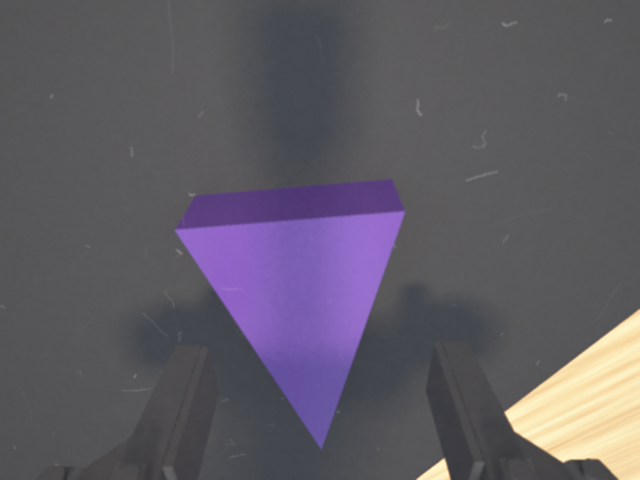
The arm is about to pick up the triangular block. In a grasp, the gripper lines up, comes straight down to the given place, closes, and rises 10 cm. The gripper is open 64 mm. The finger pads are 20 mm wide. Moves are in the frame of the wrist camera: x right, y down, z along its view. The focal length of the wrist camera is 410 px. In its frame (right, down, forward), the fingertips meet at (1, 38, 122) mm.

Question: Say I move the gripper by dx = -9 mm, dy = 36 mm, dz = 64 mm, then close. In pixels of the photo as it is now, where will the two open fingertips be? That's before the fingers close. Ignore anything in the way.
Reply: (230, 403) and (370, 401)

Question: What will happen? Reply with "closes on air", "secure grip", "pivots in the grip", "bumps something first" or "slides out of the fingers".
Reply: secure grip

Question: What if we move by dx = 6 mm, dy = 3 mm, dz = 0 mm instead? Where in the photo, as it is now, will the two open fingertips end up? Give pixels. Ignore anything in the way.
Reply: (234, 380) and (448, 377)

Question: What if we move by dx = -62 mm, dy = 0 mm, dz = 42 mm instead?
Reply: (87, 336) and (246, 334)
